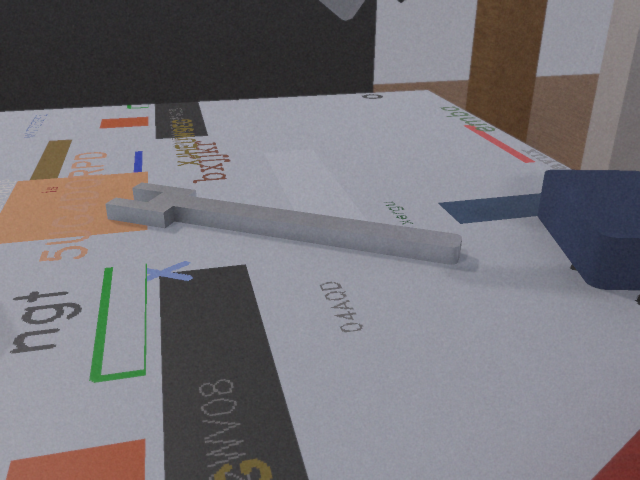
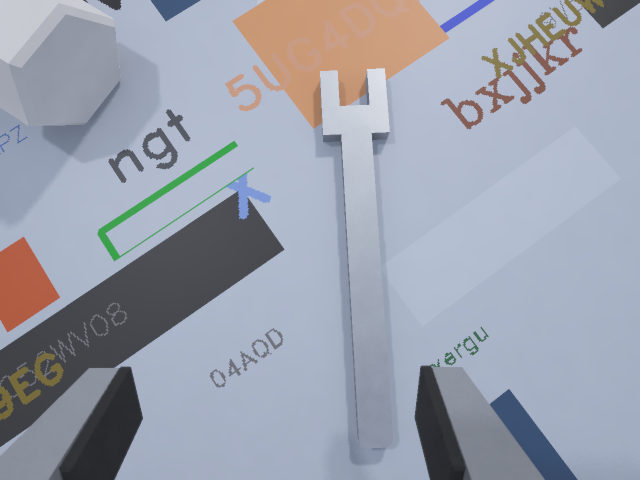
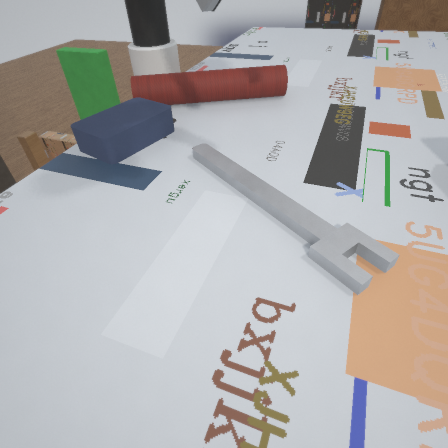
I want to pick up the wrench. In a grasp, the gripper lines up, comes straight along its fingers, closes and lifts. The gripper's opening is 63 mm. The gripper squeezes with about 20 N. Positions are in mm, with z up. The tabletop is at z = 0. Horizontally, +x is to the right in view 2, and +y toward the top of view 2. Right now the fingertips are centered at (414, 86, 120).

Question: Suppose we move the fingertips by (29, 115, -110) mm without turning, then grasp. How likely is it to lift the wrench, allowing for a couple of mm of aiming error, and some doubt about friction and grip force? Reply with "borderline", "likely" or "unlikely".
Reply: borderline
